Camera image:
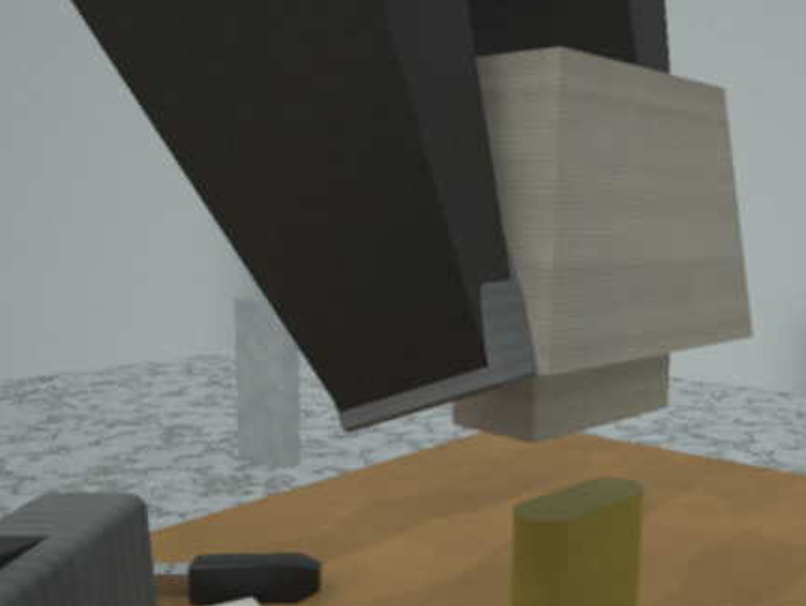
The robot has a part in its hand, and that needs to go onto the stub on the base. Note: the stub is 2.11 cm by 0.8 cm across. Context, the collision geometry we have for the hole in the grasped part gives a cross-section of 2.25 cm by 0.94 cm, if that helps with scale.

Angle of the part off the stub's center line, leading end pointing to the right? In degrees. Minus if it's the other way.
0.8
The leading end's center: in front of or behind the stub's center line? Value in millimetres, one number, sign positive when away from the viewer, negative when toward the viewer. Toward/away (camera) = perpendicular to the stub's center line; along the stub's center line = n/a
-2.5
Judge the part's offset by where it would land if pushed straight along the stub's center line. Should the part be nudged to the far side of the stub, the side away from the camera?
Yes
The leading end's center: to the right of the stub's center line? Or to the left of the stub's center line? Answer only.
Left
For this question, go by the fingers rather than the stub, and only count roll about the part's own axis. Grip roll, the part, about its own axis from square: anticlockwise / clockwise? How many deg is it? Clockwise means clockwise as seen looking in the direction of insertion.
Clockwise, 15.0 deg
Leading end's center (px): (566,415)
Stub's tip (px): (581,497)
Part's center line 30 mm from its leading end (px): (572,158)
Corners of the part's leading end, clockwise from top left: (448,424), (590,392), (670,407), (533,445)
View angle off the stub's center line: 71.9 deg
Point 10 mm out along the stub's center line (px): (584,419)
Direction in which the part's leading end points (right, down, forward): [-0.03, 0.99, 0.17]
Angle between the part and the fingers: 20.3 deg
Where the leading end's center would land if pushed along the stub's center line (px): (562,503)
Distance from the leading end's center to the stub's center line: 3.4 mm
